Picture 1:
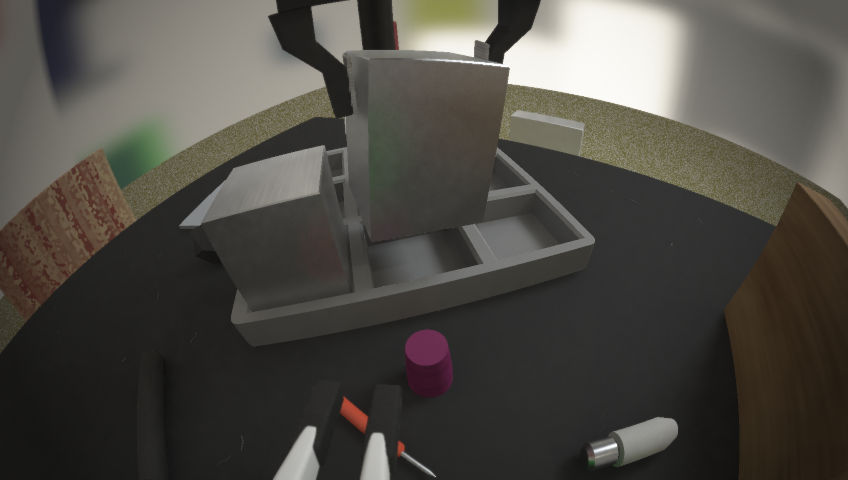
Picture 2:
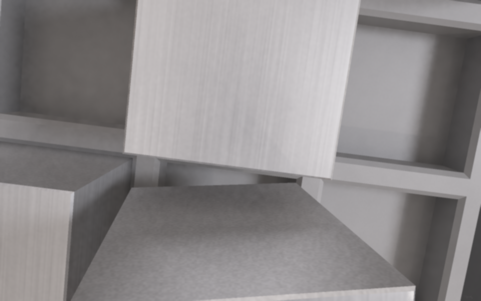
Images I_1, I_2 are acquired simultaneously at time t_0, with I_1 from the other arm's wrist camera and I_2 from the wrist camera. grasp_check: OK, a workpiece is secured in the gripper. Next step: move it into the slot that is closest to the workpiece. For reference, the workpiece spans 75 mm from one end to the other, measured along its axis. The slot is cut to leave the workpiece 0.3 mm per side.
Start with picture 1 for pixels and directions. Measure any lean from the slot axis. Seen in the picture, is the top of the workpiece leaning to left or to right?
right
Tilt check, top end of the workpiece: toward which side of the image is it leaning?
Right
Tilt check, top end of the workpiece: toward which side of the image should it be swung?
Left
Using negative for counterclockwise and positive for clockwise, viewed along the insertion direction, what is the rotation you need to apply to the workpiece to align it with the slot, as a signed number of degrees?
+7°
